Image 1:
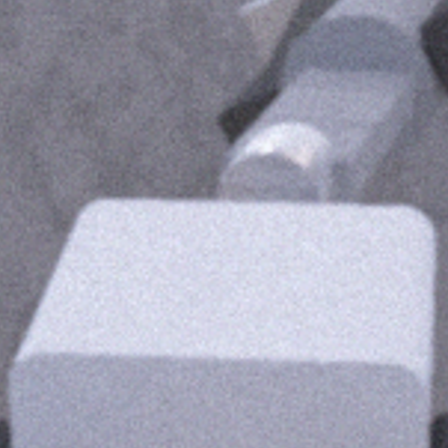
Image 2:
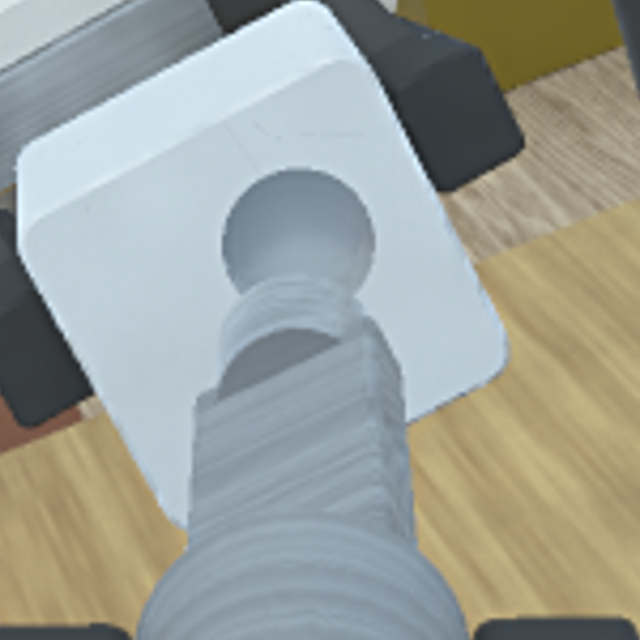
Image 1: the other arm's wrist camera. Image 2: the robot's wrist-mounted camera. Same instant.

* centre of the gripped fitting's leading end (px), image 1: [268, 203]
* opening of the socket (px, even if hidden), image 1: [209, 327]
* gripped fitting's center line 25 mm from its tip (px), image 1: [319, 139]
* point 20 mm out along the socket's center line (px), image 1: [232, 239]
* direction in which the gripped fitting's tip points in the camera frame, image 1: [-0.24, 0.35, -0.91]
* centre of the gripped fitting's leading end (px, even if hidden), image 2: [297, 345]
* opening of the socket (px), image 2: [298, 245]
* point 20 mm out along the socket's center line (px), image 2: [323, 303]
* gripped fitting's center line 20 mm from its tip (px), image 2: [299, 464]
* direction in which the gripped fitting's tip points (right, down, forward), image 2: [-0.02, -0.46, 0.89]
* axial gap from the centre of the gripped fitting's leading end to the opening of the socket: 28.5 mm
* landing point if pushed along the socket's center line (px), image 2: [264, 257]
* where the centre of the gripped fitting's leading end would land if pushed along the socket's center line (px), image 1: [240, 324]

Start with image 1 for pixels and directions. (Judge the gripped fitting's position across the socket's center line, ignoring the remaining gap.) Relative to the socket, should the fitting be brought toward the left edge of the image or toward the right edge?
It should be brought toward the left edge.

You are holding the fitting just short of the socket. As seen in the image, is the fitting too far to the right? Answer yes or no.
Yes

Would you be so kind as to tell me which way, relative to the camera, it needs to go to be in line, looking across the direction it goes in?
Away from the camera

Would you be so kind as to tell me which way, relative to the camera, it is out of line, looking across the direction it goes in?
Toward the camera

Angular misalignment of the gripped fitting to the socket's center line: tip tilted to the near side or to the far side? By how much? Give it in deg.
near side, 3.0°

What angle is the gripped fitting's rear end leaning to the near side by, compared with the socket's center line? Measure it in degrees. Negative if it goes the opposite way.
-3.0

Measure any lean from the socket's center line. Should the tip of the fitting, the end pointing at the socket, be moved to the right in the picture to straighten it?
Yes

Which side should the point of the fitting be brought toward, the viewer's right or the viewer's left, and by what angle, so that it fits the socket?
The viewer's right, 8.7°
